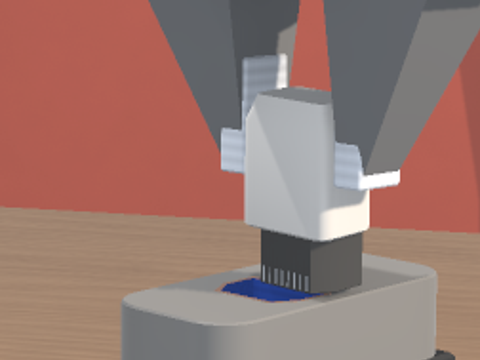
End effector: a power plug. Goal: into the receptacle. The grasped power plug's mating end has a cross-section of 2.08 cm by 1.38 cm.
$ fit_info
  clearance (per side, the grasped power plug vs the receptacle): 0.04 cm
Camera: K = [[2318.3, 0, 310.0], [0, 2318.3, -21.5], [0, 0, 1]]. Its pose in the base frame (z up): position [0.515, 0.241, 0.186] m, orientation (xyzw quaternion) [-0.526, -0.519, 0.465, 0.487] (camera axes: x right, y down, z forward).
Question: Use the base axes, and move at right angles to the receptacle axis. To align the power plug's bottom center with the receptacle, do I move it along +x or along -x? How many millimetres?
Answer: 1.6 mm +x
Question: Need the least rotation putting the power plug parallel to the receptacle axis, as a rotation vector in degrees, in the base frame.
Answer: [0, -2, 0]
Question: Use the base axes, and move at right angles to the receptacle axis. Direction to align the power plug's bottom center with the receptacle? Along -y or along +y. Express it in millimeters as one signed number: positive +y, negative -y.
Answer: -8.5
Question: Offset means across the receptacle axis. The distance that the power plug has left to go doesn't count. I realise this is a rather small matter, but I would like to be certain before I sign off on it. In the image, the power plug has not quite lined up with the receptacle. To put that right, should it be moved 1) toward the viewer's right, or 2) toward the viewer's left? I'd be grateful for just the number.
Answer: 2
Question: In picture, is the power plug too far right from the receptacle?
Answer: Yes
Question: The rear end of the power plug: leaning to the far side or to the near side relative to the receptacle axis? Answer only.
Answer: near side
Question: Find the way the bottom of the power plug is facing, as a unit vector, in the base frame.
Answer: [-0.04, 0.00, -1.00]
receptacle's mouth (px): (267, 290)
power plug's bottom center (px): (305, 282)
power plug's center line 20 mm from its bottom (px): (306, 194)
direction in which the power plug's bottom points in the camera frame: [-0.01, 0.99, 0.13]
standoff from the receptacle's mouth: 1.6 mm
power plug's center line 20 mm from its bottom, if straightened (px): (307, 193)
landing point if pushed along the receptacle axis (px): (305, 289)
